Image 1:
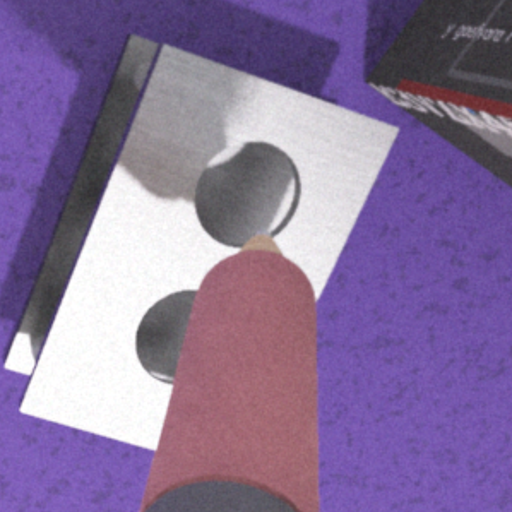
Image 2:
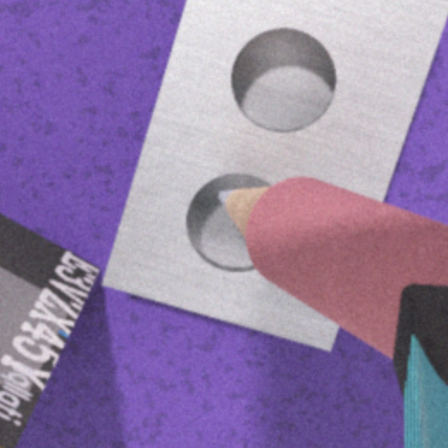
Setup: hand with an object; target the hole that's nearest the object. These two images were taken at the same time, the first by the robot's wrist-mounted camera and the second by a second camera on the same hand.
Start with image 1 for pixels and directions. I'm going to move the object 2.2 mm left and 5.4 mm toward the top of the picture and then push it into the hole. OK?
No. Swing the object's rear end 21 deg right and 4 deg toward the top of the picture, pivoting on its leading end. Then make that move, and guide it straight in.
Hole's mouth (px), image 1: (247, 195)
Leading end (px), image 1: (263, 233)
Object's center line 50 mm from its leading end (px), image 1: (247, 363)
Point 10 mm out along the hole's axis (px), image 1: (270, 210)
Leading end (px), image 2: (222, 195)
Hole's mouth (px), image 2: (237, 223)
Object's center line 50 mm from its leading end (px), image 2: (360, 262)
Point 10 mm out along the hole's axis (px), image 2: (236, 241)
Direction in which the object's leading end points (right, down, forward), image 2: [-0.40, -0.12, 0.91]
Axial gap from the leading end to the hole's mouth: 2.6 mm
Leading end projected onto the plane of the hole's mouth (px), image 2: (223, 191)
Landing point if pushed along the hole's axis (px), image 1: (257, 229)
